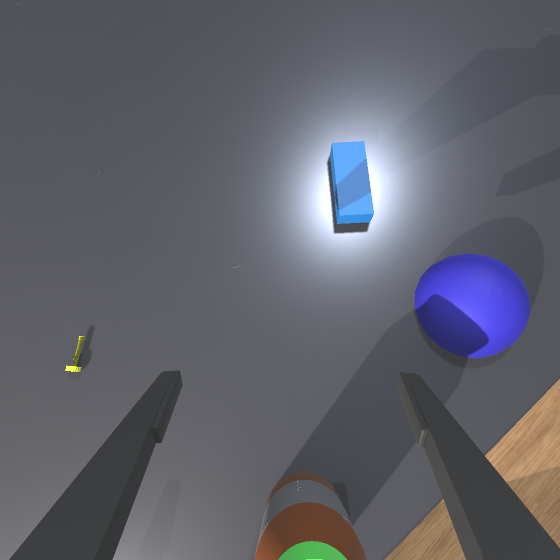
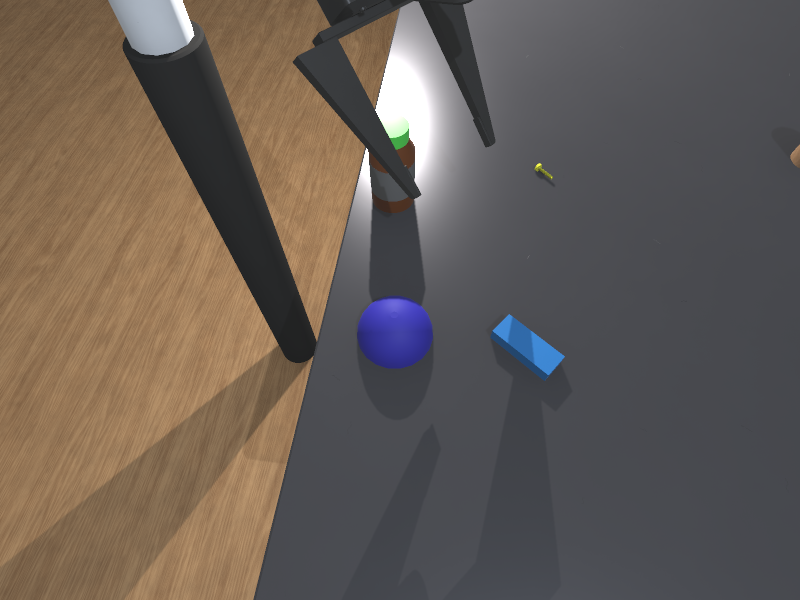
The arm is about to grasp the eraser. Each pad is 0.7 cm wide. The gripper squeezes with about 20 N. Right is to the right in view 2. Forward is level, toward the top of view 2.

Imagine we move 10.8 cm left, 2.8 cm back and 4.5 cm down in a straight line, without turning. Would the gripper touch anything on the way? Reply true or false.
true
